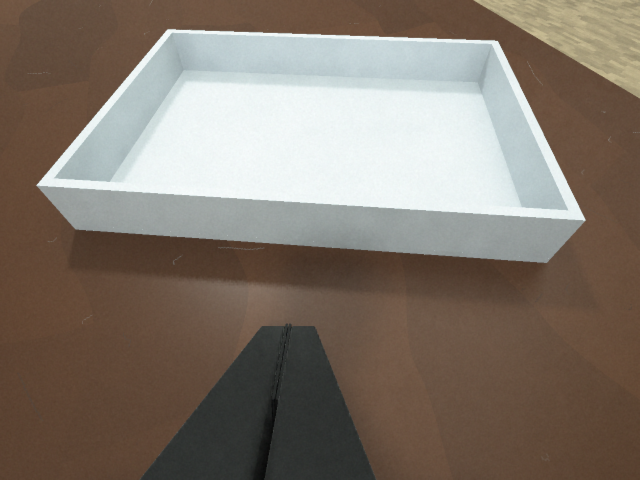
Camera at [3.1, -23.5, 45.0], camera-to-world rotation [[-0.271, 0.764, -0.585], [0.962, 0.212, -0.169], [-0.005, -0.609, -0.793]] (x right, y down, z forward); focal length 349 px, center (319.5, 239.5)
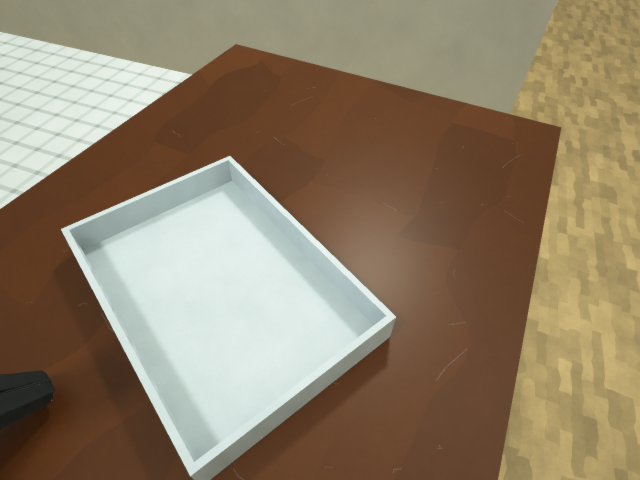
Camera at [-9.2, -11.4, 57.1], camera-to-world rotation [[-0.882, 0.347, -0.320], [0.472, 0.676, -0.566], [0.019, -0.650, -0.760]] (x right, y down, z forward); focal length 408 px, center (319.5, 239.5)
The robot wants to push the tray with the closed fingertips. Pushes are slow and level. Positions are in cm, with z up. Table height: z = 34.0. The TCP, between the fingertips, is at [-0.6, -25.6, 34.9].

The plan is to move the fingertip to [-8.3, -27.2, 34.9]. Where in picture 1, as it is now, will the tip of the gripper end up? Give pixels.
[310, 163]

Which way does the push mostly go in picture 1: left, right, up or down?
up

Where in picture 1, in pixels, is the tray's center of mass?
[317, 131]

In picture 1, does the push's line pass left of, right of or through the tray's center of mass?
Through it

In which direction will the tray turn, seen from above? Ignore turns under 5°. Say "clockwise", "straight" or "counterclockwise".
straight

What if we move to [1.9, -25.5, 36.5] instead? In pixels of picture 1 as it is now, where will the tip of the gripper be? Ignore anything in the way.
[250, 411]
